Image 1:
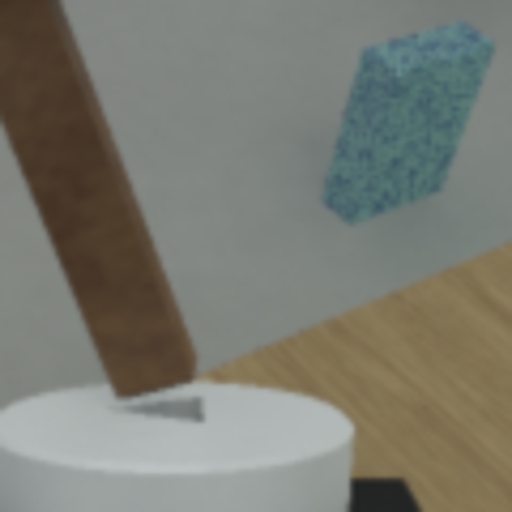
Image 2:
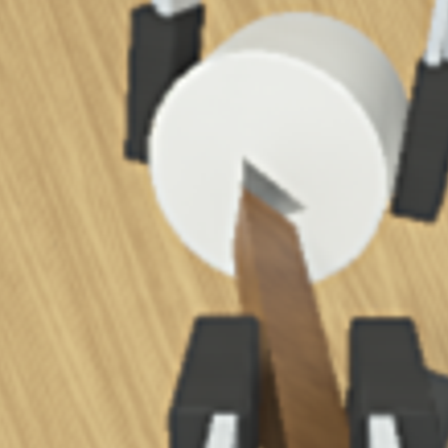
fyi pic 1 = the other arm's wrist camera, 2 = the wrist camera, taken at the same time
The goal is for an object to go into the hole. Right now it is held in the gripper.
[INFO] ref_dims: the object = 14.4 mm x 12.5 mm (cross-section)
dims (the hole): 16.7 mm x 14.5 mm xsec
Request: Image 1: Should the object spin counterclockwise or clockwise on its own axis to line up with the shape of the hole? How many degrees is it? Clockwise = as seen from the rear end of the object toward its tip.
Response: Counterclockwise, 3.7°
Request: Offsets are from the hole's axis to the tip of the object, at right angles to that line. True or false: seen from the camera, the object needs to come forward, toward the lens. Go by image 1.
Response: True
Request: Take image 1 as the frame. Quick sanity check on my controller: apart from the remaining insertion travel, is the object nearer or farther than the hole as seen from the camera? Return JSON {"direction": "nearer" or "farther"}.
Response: {"direction": "farther"}
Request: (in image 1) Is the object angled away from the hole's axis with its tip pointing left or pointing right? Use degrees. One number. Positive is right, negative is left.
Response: 21.5
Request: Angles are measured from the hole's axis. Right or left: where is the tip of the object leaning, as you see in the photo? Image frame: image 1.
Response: right
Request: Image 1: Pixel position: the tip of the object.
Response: (170, 382)
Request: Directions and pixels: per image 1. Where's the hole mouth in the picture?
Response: (169, 409)
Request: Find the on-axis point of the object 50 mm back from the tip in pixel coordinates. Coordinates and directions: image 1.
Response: (27, 21)
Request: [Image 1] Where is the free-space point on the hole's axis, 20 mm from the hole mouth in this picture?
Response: (169, 263)
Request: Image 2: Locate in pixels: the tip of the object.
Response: (256, 218)
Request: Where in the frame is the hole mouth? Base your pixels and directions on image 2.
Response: (262, 199)
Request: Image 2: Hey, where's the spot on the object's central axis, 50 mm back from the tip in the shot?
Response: (282, 356)
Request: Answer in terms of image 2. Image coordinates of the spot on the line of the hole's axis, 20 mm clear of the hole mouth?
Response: (233, 240)
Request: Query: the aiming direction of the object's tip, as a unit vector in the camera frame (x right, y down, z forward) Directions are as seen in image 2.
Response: [-0.12, -0.58, 0.80]
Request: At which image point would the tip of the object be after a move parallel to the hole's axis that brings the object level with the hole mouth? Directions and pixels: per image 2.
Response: (260, 212)
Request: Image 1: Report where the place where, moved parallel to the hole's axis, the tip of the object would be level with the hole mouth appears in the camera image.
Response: (170, 404)
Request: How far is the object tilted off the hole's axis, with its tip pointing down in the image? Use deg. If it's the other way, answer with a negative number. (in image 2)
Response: -2.5
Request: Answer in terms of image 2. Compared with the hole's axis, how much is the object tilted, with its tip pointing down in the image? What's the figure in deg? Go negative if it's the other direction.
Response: -2.5
